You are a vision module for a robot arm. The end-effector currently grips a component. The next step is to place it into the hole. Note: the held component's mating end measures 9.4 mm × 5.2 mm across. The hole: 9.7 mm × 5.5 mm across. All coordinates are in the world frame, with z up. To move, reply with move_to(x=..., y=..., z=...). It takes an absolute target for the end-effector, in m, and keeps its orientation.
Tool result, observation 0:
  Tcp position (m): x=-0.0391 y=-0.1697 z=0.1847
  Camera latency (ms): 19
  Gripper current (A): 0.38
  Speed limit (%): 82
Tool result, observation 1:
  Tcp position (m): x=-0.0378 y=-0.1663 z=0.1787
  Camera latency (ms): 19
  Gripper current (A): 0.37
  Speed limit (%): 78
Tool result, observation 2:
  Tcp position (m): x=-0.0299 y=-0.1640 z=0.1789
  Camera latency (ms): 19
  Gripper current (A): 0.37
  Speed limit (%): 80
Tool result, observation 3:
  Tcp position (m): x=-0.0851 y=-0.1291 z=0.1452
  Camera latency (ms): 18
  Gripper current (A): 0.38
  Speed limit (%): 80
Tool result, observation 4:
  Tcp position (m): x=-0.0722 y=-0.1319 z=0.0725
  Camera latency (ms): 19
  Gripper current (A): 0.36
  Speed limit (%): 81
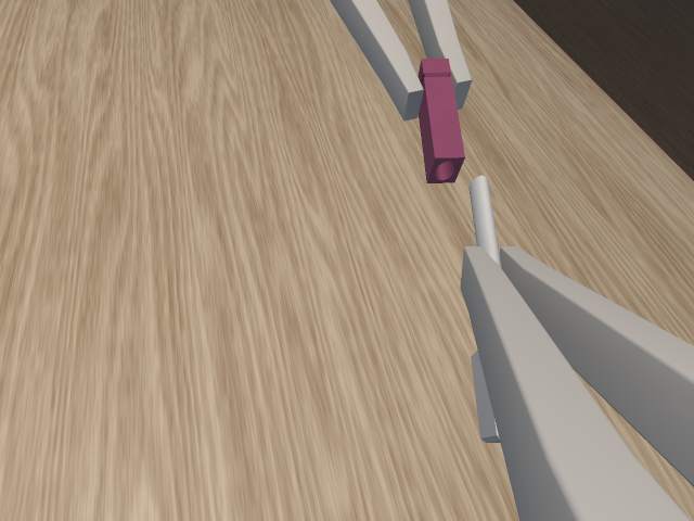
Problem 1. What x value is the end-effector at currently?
-0.0722
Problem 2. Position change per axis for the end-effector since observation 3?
x=0.0129 y=-0.0028 z=-0.0727
